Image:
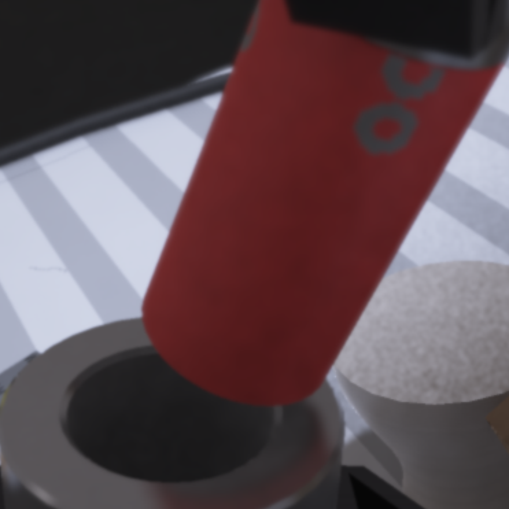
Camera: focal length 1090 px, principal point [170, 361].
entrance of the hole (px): [170, 407]
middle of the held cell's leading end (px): [234, 336]
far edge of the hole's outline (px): [174, 347]
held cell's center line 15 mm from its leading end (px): [315, 167]
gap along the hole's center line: 4.8 mm
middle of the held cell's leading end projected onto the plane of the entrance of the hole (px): [232, 389]
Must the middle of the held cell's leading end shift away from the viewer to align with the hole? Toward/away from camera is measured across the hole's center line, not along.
no
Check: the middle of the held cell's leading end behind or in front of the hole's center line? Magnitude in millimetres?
2.4 mm behind
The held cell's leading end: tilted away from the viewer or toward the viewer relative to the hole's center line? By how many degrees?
6° away
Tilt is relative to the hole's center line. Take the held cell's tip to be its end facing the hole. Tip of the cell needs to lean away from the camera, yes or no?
No
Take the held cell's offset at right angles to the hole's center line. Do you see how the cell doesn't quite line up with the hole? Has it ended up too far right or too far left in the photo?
It's ended up too far right.
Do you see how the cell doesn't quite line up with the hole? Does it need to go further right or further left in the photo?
It needs to go further left.
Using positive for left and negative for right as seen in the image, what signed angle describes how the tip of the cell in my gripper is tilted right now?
18°
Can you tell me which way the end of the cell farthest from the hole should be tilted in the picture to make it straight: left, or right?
Left
